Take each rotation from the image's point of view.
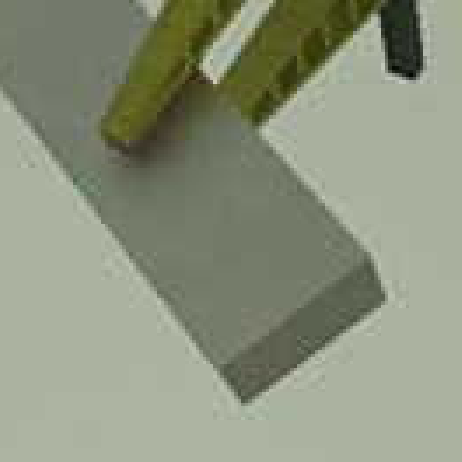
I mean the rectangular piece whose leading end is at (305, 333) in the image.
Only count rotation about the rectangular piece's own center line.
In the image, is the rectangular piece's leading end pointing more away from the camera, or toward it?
Toward

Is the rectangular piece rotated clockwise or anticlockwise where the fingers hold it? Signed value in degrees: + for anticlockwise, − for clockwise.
4

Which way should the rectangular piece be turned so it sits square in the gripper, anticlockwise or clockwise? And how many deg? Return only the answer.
4 degrees clockwise
